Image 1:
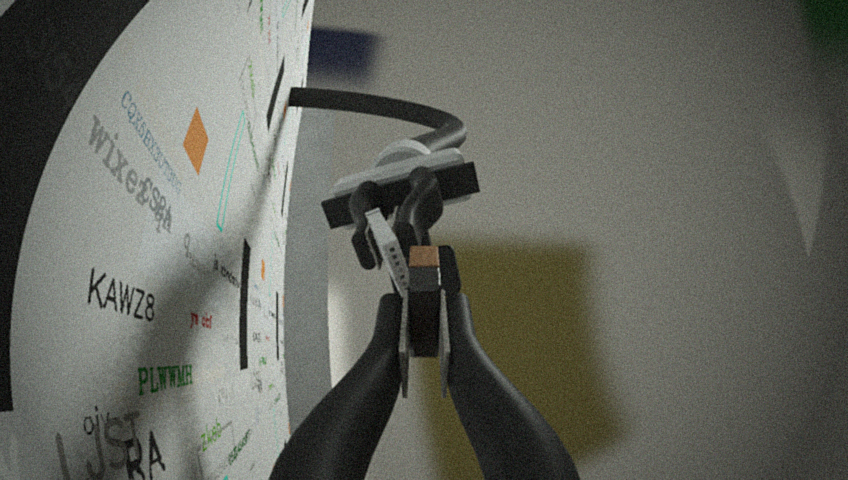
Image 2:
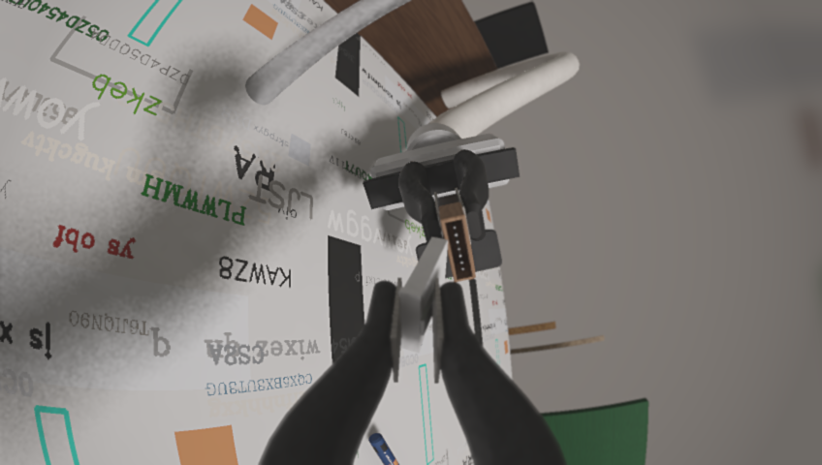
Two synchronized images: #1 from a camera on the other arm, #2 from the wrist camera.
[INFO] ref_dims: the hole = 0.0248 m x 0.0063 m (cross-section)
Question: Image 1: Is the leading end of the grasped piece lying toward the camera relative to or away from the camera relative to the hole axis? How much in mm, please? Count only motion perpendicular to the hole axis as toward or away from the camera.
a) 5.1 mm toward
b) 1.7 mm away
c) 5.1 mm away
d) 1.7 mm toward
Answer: d

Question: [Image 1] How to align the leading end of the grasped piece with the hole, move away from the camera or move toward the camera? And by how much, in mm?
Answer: away, 1.7 mm

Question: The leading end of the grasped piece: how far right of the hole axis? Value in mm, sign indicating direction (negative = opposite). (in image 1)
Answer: -8.6

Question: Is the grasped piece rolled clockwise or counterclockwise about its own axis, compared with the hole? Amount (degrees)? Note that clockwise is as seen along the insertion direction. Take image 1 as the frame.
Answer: clockwise, 15°

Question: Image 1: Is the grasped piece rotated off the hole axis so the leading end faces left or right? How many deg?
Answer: right, 20°

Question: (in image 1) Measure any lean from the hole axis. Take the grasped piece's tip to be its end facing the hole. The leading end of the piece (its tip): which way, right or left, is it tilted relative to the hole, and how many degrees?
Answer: Right, 20°
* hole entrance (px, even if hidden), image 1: (424, 281)
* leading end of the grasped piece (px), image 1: (399, 270)
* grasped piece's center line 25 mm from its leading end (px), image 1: (383, 240)
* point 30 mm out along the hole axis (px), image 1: (424, 242)
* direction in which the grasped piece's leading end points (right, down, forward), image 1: [0.33, 0.43, -0.84]
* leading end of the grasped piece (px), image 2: (438, 266)
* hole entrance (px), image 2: (459, 251)
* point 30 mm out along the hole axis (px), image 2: (471, 305)
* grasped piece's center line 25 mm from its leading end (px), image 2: (415, 315)
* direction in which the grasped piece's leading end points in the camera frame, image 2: [0.35, -0.52, 0.78]
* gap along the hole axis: 3.3 mm
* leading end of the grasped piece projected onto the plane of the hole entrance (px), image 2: (438, 261)
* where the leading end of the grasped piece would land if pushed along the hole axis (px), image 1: (399, 275)
